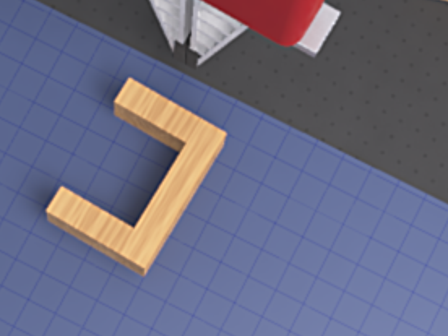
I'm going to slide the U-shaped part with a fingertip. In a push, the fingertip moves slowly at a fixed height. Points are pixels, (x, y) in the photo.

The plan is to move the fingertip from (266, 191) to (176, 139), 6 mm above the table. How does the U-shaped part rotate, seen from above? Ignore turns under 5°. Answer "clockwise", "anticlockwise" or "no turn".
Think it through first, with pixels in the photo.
In the photo, it goes mostly left.
The center of mass is at (147, 184).
The push's line passes above the center of mass.
Pushing left, above the center of mass, turns it counterclockwise.
Answer: anticlockwise
